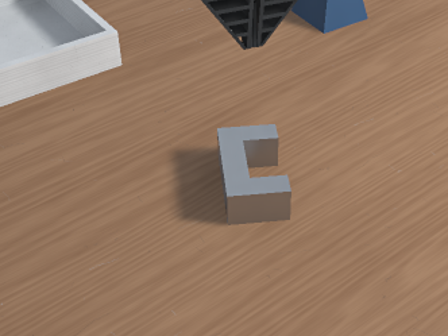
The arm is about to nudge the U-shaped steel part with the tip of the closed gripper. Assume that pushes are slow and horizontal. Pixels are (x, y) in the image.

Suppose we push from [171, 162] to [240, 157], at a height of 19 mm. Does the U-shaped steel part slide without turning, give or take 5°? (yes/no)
no
